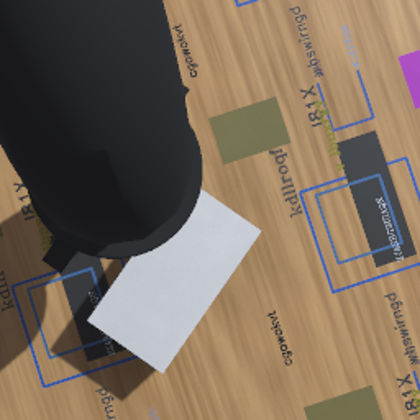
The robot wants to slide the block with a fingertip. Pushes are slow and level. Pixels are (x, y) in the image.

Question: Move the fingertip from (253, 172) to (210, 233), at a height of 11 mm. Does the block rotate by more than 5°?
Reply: No
